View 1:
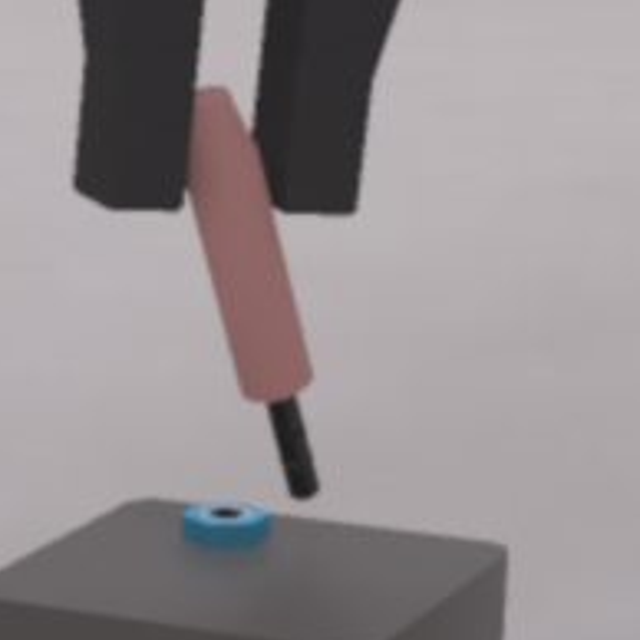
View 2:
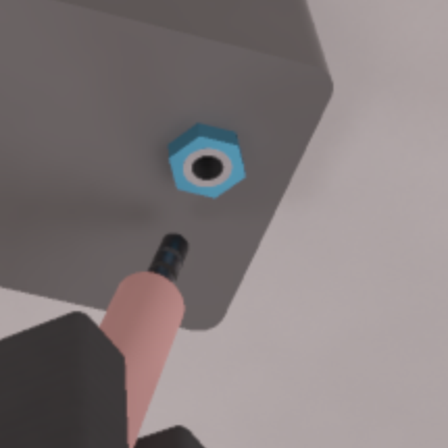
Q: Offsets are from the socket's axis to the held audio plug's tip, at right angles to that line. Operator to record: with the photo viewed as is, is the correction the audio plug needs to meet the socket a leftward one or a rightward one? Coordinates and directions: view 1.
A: Leftward

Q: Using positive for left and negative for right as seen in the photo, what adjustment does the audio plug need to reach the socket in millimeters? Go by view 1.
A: +8.7 mm

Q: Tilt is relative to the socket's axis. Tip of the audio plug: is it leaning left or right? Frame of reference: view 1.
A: Right.

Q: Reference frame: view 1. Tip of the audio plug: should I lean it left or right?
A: Left.

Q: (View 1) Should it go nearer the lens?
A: No

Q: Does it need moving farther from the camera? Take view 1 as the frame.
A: Yes.

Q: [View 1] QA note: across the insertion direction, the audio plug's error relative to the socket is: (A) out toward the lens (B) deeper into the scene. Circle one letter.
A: A

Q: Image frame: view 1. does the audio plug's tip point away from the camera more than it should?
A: yes
